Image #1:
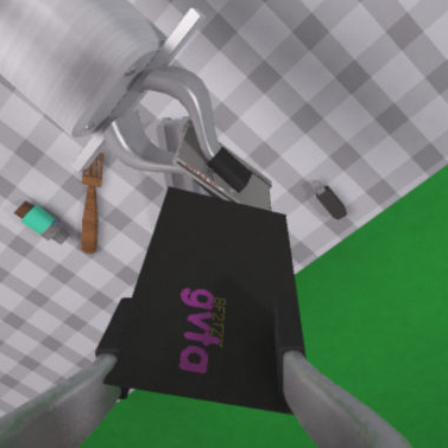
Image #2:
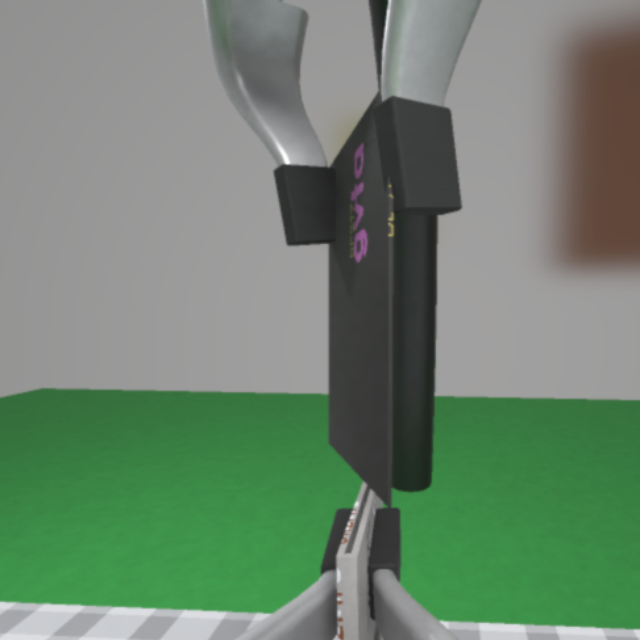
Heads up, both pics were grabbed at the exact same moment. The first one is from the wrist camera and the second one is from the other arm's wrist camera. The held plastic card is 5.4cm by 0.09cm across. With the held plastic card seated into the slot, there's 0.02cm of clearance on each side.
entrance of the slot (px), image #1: (224,195)
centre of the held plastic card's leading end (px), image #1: (228,201)
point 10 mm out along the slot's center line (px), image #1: (223,207)
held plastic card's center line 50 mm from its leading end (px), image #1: (221,288)
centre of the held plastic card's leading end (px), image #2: (353,468)
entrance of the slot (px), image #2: (365,498)
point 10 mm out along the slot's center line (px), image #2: (364,460)
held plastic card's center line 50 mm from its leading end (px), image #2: (353,274)
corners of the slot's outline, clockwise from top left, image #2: (373,465), (377,465), (351,551), (345,551)
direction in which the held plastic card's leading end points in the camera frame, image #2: [-0.01, 1.00, 0.03]
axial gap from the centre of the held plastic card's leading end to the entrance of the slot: 8 mm
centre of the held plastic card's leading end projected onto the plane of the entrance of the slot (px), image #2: (353,498)
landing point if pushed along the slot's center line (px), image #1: (229,191)
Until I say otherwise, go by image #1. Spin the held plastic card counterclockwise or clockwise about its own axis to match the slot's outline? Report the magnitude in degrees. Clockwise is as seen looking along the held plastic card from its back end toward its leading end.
clockwise, 24°
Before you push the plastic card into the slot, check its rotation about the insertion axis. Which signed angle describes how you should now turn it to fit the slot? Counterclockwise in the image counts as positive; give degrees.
-24°
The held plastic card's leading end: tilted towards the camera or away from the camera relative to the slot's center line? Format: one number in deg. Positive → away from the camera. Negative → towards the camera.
-1
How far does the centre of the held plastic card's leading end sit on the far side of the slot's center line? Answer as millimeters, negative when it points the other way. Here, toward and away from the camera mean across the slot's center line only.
-2
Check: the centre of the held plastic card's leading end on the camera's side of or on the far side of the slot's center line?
camera's side
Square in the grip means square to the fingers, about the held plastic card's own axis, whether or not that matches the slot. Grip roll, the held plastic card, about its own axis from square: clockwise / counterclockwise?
clockwise
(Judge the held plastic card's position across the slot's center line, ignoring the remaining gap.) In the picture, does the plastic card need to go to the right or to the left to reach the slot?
It needs to go to the left.
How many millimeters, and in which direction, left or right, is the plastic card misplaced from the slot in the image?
2 mm, right
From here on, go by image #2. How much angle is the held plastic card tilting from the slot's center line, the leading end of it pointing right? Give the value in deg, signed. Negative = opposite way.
-1
